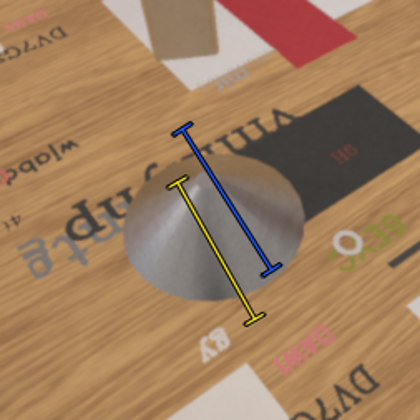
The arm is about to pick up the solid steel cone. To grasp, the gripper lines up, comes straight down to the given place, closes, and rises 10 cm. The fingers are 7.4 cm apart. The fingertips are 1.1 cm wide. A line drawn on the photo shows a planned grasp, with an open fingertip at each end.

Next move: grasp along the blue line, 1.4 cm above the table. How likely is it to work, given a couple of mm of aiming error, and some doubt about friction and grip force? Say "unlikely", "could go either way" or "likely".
unlikely
